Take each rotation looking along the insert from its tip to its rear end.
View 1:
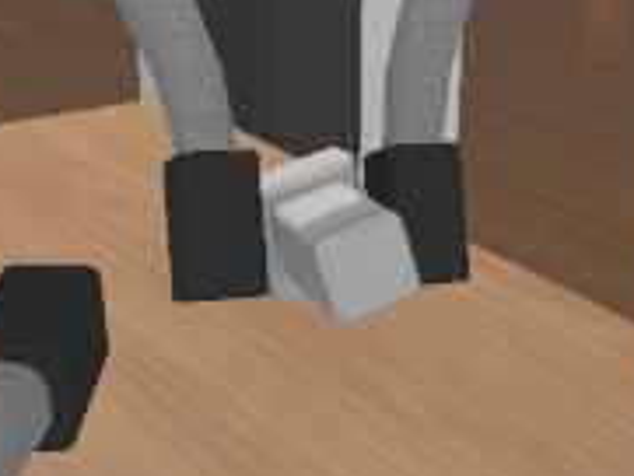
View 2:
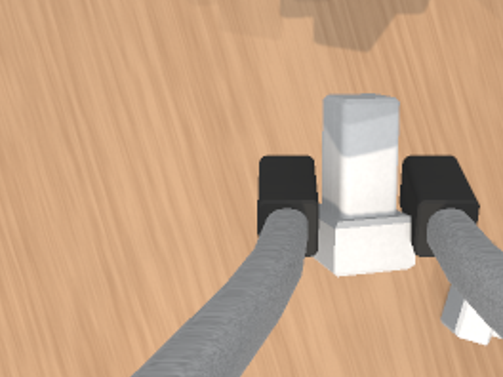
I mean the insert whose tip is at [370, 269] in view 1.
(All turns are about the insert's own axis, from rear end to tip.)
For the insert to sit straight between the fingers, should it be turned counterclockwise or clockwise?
clockwise
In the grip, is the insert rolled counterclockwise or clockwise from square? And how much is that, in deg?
18° counterclockwise
